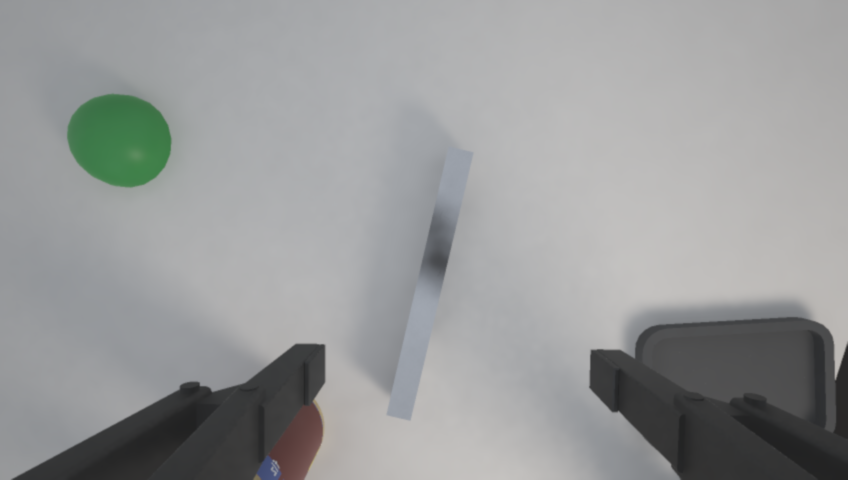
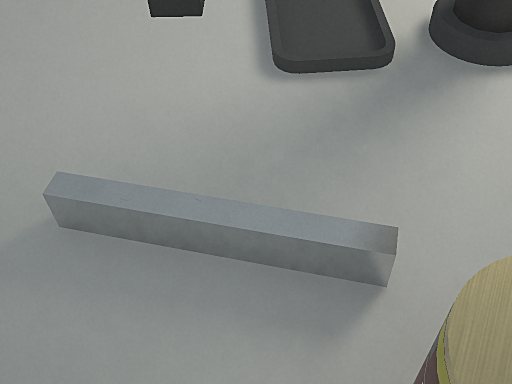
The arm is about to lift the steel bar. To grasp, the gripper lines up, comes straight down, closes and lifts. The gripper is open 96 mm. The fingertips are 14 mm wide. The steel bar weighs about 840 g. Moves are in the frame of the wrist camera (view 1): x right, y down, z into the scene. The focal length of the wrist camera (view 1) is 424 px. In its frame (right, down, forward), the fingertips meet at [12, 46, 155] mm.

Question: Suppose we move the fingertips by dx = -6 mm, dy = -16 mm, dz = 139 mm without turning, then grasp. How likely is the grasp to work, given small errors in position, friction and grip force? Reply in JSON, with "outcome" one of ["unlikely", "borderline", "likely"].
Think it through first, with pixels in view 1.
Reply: Open fingertips: [362, 282] and [501, 284]
Their height above the table: 36 mm
Way in: clear.
Between the pads: nothing. They close 5 mm short of it.
Answer: {"outcome": "unlikely"}
